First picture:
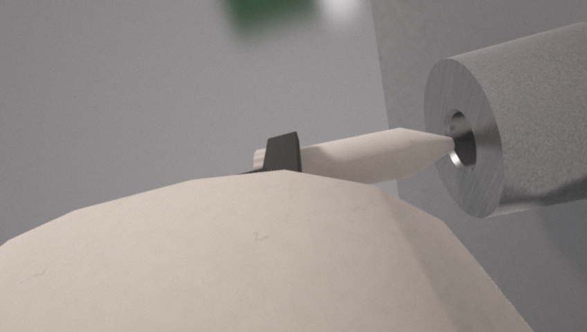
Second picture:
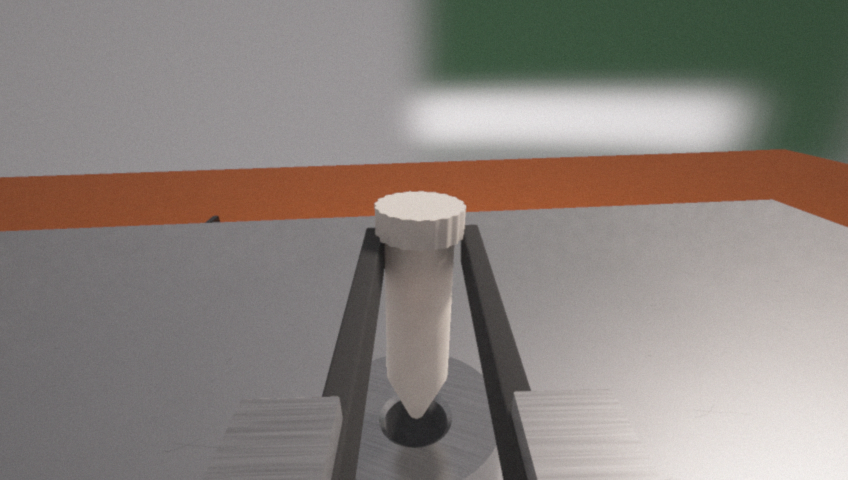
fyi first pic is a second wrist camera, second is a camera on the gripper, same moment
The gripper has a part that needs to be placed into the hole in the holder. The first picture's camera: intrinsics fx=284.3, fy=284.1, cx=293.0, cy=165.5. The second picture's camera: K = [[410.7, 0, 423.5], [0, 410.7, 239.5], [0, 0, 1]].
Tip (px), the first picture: (451, 143)
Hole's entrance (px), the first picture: (458, 141)
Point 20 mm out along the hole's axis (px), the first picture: (414, 151)
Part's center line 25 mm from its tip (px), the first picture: (395, 154)
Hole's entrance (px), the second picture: (415, 416)
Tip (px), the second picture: (416, 412)
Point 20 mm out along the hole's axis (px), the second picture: (414, 379)
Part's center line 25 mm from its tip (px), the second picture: (417, 363)
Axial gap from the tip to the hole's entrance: 0.39 cm
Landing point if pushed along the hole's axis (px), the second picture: (416, 419)
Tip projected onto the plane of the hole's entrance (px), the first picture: (460, 141)

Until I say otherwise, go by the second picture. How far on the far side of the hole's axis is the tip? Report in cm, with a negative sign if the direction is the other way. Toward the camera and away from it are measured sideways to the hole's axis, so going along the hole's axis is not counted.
-0.16

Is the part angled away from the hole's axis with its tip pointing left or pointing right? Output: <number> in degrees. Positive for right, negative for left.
-3

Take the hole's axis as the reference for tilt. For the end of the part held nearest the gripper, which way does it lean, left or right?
right
